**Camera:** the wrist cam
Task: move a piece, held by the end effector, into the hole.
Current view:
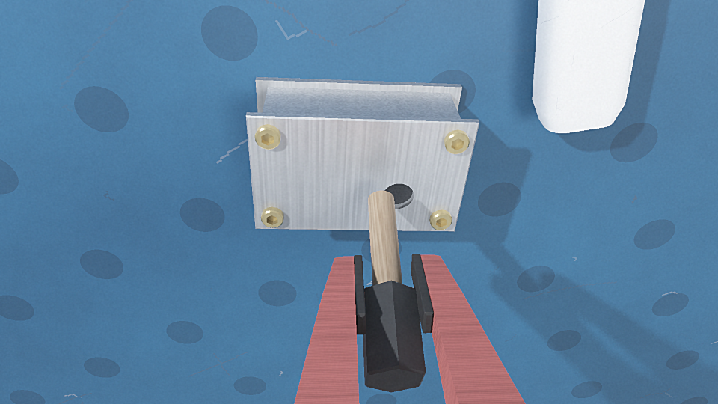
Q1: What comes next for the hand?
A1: Swing the piece's tail end 3 deg right and 11 deg to the near side, pivoting on its tip. Move the piece 5 mm right and 7 mm to the far side. Then slide it straight in.

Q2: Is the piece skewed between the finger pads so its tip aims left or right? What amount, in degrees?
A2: 0 deg
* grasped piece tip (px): (380, 199)
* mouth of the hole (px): (398, 196)
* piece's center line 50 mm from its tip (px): (394, 380)
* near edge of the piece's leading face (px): (379, 190)
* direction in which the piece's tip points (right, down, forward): [-0.03, -0.76, 0.65]
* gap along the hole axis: 9 mm
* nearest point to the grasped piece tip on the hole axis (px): (401, 215)
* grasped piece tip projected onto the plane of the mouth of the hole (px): (378, 180)
